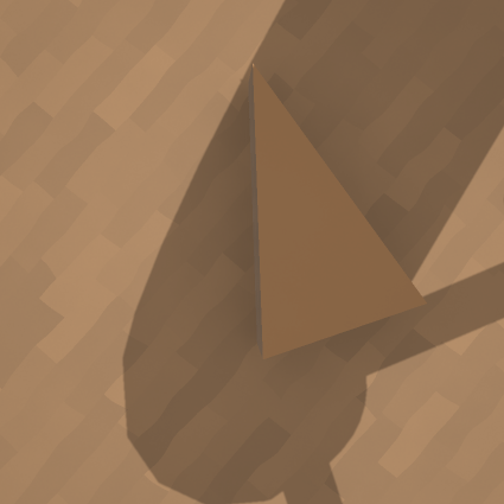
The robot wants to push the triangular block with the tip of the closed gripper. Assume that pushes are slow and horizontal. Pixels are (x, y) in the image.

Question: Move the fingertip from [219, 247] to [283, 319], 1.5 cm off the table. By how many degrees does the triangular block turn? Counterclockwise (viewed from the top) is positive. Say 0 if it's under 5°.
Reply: 22
